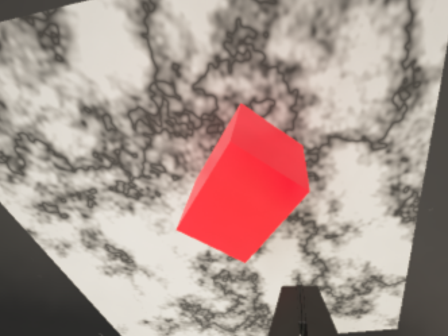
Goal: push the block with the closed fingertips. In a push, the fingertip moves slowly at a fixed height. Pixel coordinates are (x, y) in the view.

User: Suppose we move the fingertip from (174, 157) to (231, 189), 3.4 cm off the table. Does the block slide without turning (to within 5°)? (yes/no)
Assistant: yes

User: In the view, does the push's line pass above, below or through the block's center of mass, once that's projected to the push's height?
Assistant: Through it

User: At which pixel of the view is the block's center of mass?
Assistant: (243, 185)
